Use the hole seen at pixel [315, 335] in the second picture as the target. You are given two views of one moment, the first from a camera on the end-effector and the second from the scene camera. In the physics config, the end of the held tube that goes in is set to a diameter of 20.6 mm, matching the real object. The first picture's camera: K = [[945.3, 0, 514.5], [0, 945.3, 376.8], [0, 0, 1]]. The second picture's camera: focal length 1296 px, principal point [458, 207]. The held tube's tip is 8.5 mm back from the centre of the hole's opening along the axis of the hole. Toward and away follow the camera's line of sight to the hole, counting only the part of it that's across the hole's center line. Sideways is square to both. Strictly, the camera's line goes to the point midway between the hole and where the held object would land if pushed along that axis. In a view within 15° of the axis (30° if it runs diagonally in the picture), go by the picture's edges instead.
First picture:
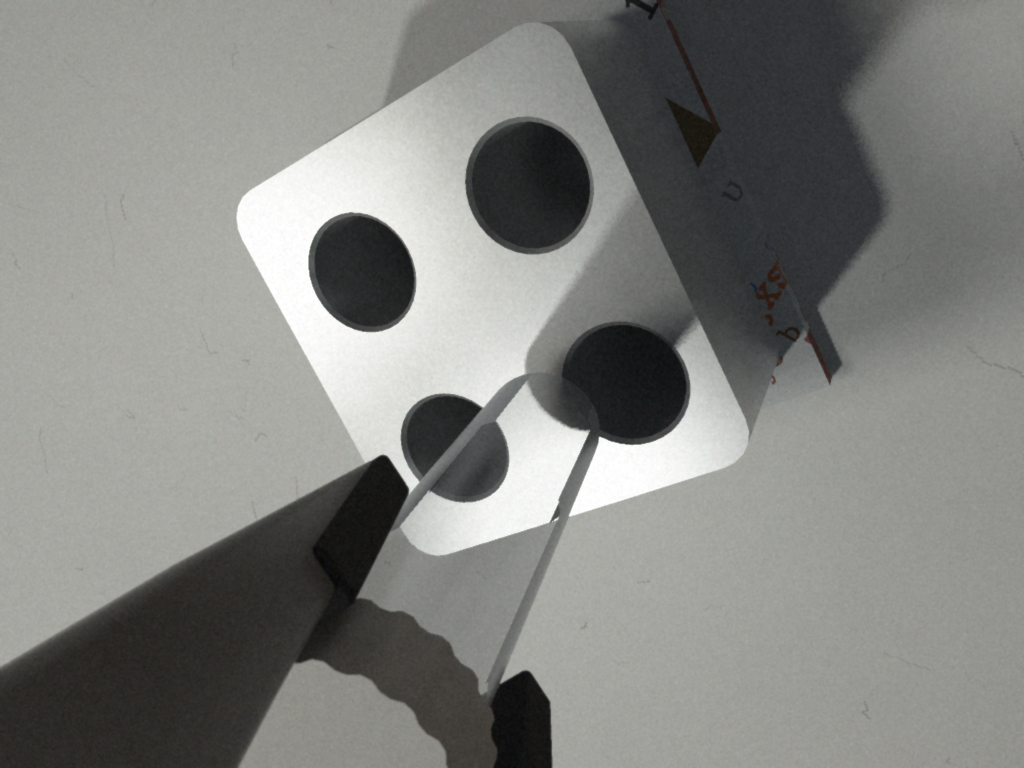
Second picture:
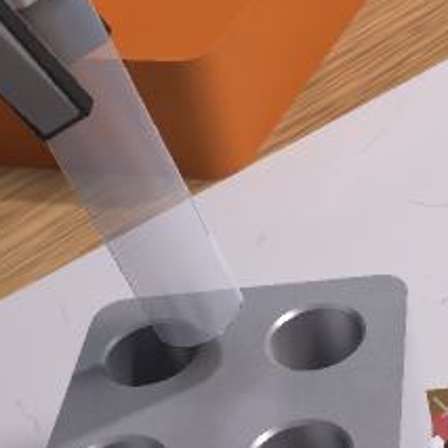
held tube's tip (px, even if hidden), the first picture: [542, 427]
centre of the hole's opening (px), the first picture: [453, 449]
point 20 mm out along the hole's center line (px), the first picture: [407, 494]
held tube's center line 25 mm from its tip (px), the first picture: [511, 478]
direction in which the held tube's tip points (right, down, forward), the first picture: [0.22, -0.26, 0.94]
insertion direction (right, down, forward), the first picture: [0.36, -0.34, 0.87]
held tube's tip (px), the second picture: [201, 317]
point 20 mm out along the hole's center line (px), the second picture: [298, 267]
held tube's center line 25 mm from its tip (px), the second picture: [155, 233]
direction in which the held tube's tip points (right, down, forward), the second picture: [0.29, 0.77, 0.57]
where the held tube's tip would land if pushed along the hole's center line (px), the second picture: [210, 345]
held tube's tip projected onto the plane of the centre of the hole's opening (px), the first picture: [558, 409]
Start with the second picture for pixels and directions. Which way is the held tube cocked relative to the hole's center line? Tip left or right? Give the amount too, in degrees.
10° right
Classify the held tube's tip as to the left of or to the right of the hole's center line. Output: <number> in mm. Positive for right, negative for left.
-23.5
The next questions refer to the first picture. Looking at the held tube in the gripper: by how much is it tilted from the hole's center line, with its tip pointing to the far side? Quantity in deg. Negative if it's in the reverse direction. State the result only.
9
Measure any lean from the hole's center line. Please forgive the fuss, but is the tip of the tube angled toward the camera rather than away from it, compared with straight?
No
